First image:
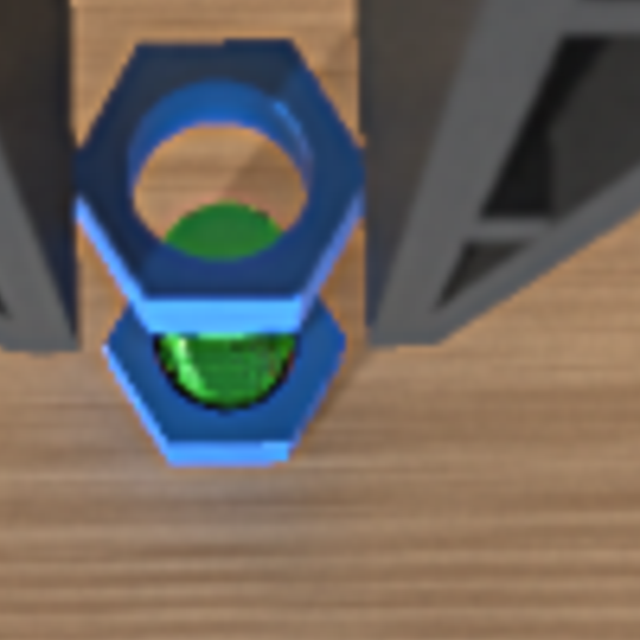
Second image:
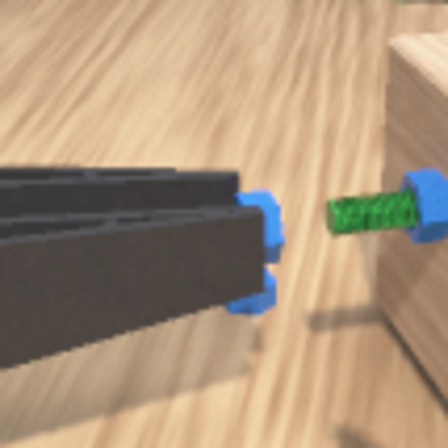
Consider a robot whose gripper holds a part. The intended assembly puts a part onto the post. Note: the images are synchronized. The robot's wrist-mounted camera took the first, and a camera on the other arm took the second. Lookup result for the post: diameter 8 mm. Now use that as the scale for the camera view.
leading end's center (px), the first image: (220, 208)
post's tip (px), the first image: (225, 269)
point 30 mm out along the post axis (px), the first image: (224, 96)
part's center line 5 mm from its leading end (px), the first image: (219, 180)
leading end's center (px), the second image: (274, 226)
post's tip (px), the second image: (329, 218)
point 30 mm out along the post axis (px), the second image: (183, 236)
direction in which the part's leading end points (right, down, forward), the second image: [0.96, -0.14, 0.23]
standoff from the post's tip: 11.7 mm
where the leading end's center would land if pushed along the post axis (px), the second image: (330, 219)
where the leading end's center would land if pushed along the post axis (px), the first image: (221, 267)

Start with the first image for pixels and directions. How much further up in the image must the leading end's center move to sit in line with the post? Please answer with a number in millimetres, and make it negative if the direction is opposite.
-0.1
